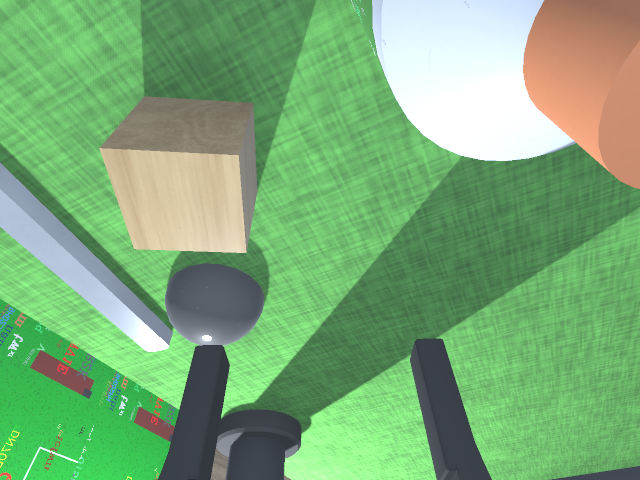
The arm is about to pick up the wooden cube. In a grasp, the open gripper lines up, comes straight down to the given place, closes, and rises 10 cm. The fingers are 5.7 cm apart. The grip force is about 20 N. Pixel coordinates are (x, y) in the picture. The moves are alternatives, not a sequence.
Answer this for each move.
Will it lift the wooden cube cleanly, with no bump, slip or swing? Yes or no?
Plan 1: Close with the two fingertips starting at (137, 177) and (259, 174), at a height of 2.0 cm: Yes
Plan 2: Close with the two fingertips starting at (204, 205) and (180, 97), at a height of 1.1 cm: Yes
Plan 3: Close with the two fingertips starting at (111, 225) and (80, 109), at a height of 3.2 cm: No
